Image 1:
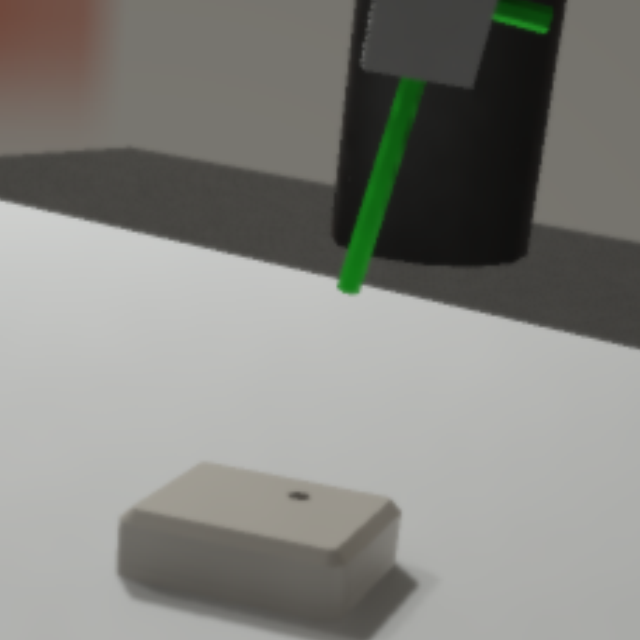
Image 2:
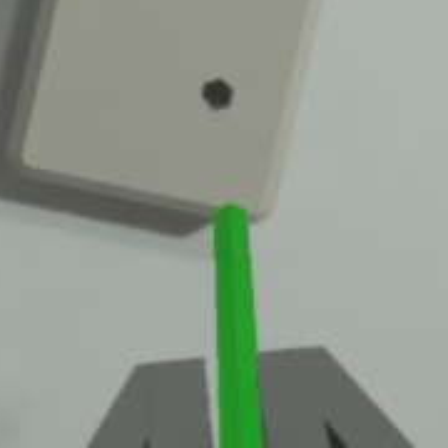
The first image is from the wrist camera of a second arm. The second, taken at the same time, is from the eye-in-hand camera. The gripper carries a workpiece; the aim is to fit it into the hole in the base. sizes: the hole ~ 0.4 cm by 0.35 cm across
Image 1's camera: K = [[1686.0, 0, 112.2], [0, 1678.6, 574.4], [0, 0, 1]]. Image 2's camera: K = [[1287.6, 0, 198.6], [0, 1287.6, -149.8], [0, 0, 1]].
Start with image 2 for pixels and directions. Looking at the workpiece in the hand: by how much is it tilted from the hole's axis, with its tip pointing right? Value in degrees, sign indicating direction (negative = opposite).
3
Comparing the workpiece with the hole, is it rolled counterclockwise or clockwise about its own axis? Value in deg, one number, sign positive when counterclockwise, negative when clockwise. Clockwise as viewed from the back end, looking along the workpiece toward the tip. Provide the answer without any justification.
18
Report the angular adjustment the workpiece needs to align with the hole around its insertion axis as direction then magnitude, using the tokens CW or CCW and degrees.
CW 18
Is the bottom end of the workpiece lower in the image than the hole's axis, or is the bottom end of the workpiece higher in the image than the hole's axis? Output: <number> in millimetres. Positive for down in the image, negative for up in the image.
4.0
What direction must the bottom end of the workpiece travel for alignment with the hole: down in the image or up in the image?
up
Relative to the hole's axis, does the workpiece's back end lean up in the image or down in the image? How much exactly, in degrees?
11° down
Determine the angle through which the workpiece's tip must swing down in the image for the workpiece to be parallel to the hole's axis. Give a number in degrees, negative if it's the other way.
11
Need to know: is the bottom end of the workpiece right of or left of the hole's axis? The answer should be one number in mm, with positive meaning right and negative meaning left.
-0.8
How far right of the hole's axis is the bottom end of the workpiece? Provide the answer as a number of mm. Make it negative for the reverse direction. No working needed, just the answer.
-0.8
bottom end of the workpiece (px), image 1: (347, 291)
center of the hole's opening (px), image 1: (299, 496)
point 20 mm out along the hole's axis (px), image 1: (312, 369)
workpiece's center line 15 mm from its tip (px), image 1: (378, 191)
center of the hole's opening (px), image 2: (216, 95)
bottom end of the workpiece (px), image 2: (231, 218)
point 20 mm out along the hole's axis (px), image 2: (229, 139)
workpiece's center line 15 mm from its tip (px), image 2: (236, 315)
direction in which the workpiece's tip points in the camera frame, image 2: [0.00, -0.22, 0.98]
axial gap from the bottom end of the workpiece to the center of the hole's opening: 32.2 mm
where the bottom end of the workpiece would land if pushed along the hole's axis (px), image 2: (210, 130)
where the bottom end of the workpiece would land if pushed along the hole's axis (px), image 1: (324, 500)
